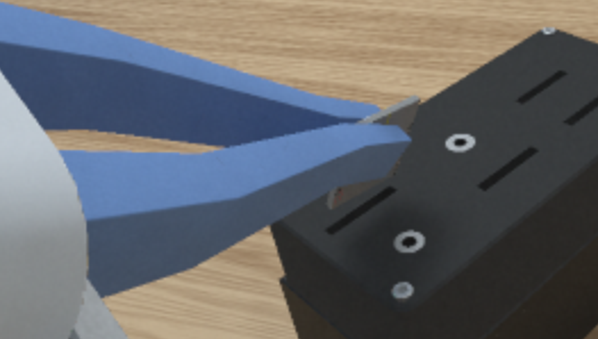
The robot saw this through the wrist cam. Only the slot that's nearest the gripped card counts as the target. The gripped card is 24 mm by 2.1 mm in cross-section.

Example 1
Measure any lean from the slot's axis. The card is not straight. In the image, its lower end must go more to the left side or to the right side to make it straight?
right
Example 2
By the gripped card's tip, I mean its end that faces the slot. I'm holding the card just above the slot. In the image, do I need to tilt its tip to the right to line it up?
Yes
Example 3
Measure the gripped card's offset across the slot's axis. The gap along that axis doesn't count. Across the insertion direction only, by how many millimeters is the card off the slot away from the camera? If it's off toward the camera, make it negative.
-3.8 mm
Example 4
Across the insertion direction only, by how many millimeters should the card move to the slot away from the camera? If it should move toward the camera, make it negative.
+3.8 mm
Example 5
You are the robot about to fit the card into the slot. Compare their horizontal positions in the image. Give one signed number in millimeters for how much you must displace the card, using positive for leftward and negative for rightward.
+1.3 mm
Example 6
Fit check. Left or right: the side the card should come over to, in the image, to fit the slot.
Left
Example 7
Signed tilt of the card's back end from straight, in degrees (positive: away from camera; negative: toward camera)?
-15°
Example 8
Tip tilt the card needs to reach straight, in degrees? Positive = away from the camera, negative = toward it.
-15°
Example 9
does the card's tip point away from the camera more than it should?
yes
